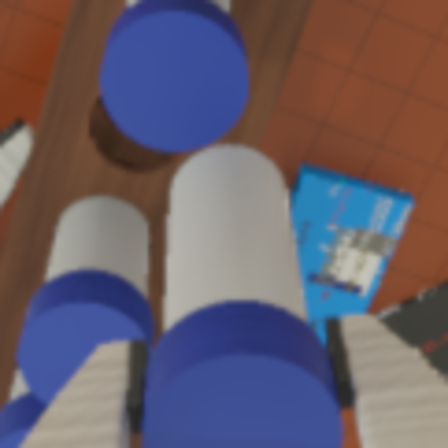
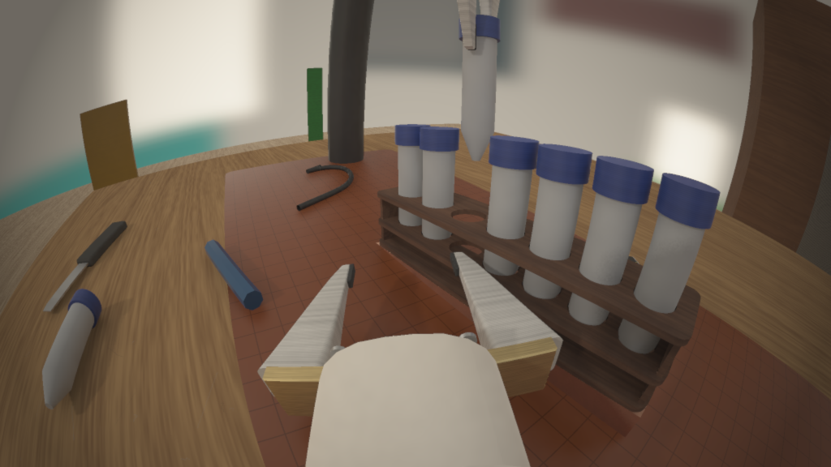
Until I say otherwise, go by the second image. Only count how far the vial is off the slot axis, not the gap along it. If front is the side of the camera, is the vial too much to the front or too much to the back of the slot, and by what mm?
Too much to the back, 17.5 mm.
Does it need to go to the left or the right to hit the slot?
left
